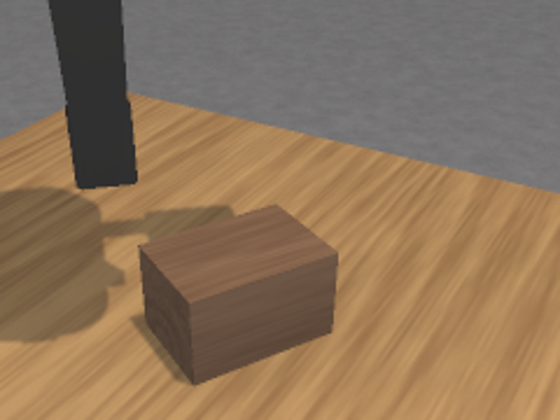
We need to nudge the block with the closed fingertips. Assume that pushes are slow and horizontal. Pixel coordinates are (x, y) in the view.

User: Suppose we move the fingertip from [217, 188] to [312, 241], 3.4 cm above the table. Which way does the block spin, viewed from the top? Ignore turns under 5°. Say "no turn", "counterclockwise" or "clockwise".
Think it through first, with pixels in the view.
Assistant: In the view, it goes mostly right.
The center of mass is at [237, 289]. Projected to the push's height, it's at [237, 265].
The push's line passes above the center of mass.
Pushing right, above the center of mass, turns it clockwise.
Answer: clockwise
